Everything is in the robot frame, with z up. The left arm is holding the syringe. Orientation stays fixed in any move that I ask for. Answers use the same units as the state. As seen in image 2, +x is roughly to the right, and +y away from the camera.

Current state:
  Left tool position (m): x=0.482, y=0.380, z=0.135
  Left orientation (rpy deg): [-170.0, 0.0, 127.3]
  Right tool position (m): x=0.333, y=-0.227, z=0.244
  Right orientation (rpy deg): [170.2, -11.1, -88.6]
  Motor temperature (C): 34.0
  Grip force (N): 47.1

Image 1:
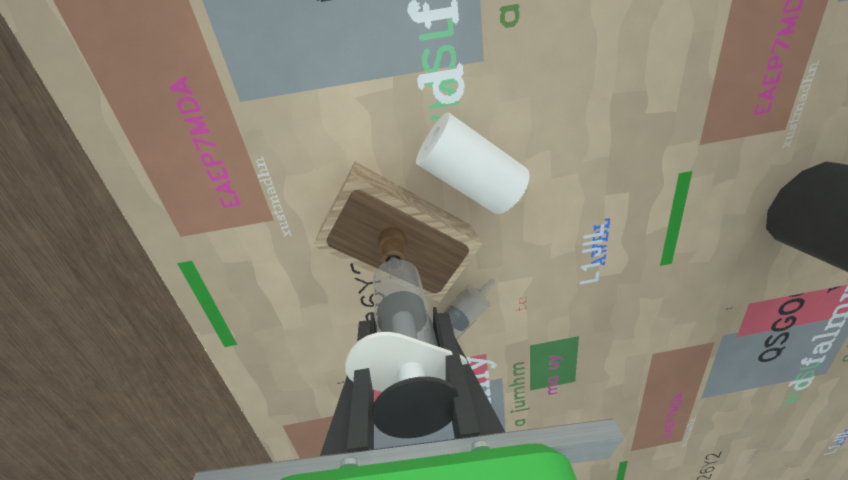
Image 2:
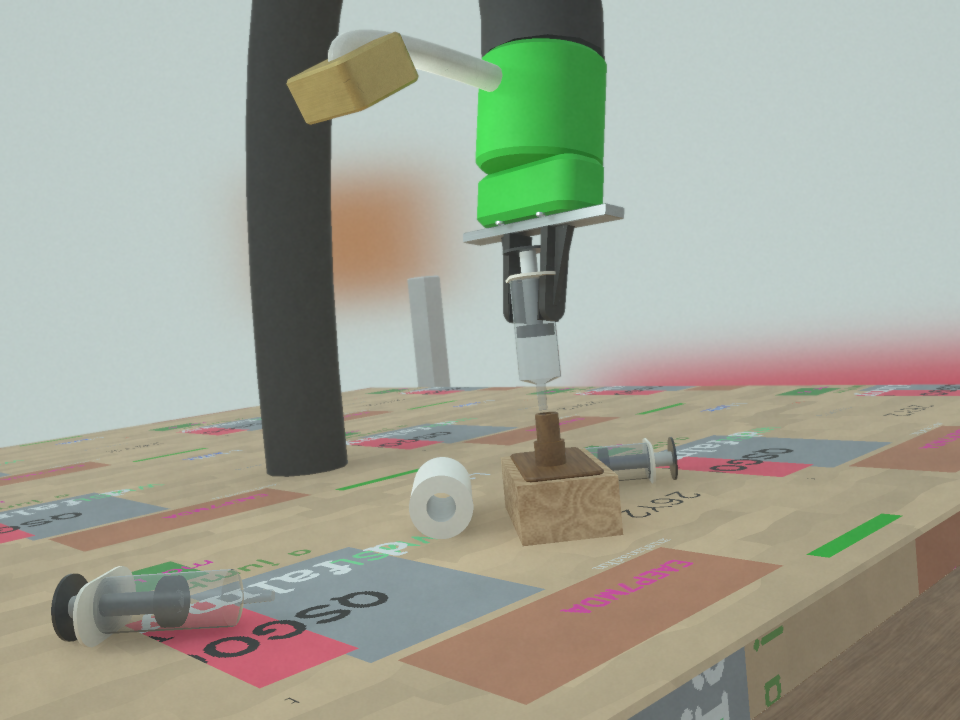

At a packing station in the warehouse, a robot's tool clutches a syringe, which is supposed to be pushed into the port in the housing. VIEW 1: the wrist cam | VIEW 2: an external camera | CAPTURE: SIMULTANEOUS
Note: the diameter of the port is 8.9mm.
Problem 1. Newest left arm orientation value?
[-170.0, 0.0, 127.3]
